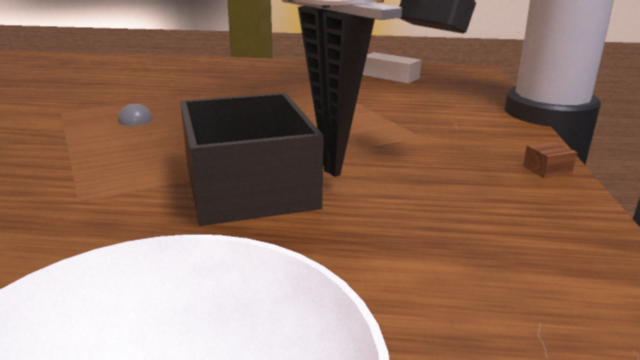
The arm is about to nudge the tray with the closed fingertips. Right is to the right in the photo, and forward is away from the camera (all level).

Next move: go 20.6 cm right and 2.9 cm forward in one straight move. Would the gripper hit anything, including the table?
Yes
